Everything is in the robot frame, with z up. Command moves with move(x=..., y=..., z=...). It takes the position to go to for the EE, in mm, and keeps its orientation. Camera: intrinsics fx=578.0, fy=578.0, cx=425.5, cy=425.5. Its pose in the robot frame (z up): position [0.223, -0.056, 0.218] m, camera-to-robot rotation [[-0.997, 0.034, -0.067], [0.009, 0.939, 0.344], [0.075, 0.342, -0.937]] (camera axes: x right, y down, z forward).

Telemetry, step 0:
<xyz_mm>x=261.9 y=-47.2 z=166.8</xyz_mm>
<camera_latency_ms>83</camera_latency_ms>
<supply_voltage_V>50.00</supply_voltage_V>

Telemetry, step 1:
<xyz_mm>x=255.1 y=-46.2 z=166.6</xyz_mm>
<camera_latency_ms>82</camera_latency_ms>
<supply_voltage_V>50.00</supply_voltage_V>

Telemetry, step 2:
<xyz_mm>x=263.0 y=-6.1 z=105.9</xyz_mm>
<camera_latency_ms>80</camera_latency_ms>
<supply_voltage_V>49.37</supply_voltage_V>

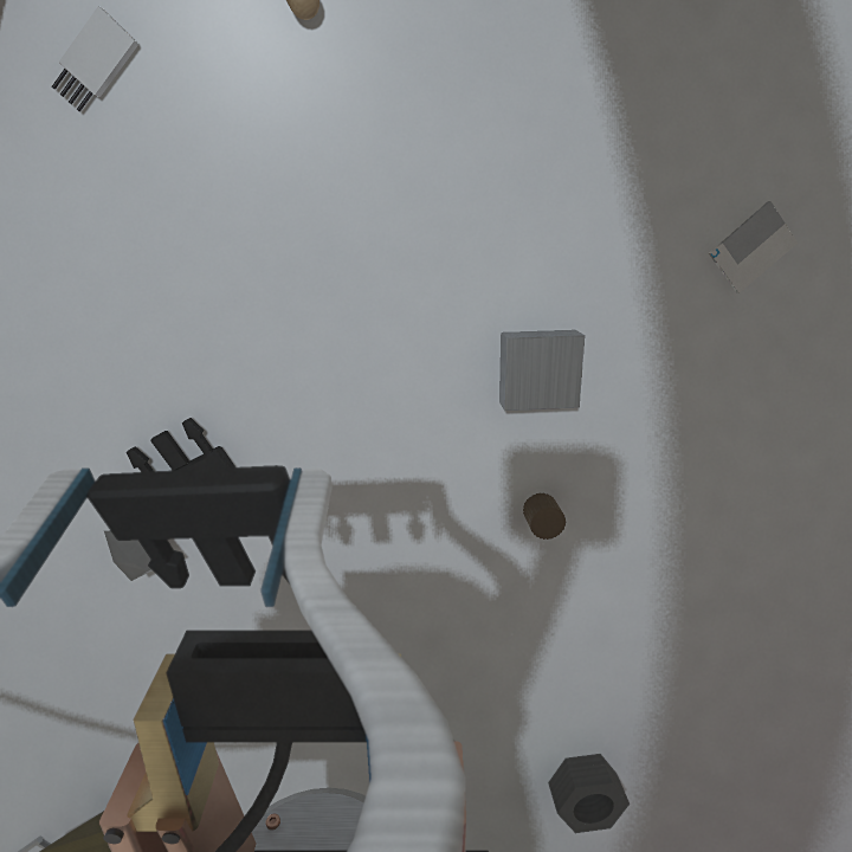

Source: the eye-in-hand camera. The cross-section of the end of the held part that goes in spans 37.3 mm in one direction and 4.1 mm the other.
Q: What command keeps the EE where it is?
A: move(x=263.0, y=-6.1, z=105.9)

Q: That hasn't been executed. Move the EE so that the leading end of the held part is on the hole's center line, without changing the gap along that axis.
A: move(x=256.9, y=-5.6, z=110.2)
